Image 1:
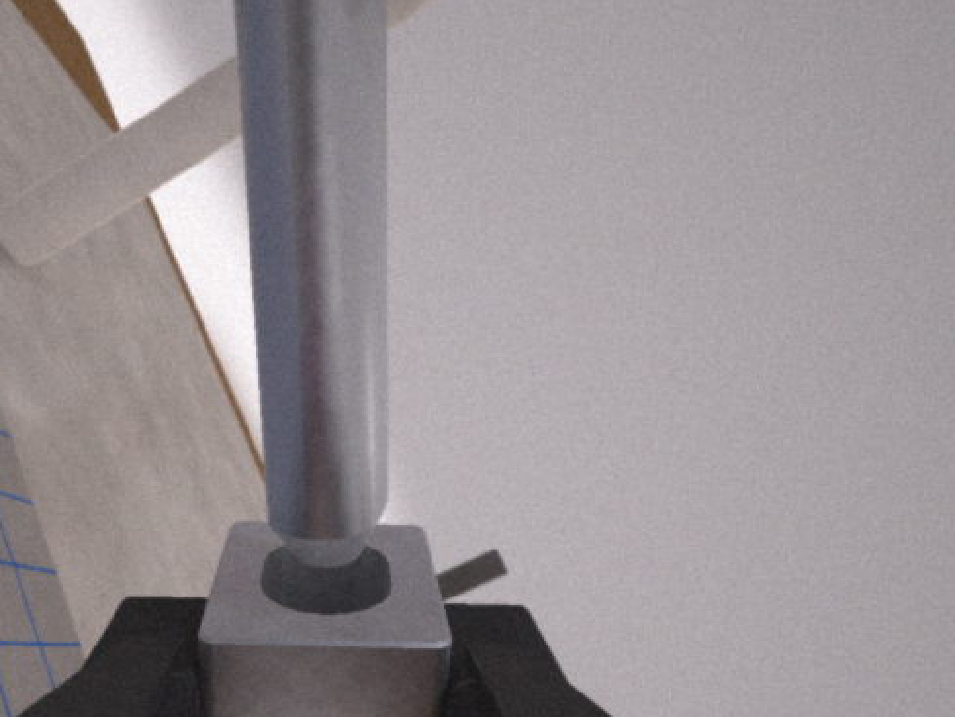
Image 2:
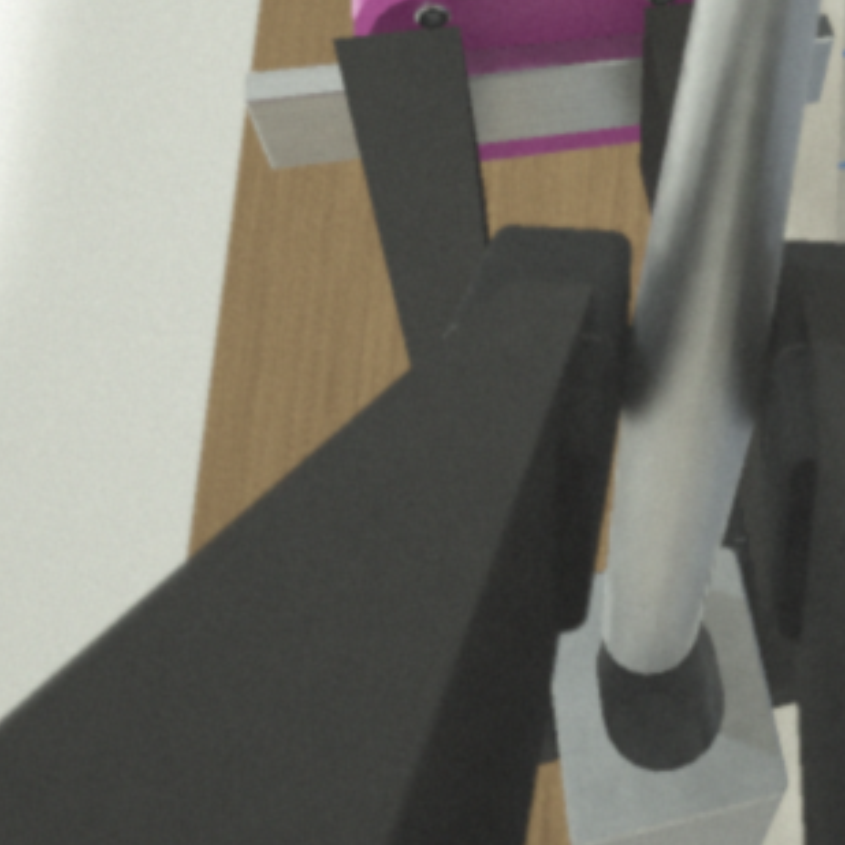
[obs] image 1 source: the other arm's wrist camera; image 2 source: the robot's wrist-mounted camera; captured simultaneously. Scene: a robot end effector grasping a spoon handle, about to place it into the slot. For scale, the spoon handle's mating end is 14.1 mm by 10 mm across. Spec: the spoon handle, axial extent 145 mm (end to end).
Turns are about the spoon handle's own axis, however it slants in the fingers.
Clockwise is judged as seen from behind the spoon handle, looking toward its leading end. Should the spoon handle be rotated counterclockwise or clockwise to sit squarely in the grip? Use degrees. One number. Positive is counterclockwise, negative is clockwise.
0
